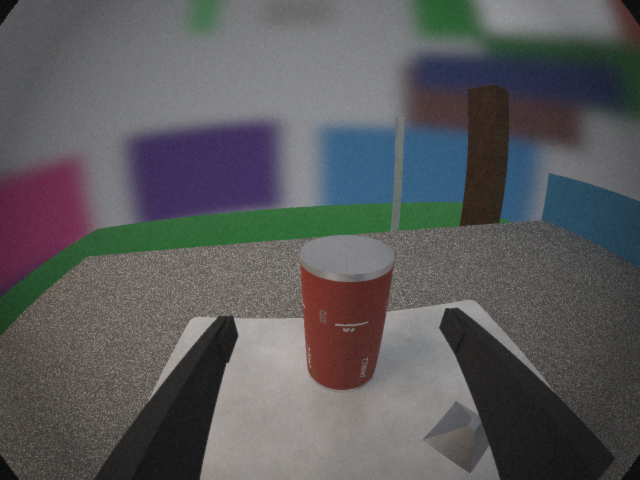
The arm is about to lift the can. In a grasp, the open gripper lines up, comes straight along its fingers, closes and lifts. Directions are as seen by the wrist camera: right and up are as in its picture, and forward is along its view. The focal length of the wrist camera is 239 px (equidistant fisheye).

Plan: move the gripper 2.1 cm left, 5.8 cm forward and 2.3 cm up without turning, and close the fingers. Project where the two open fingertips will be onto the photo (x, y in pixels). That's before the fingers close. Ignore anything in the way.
[234, 263] and [375, 261]

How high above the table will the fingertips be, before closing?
11.8 cm

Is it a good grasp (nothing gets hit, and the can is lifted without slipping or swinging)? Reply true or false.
false
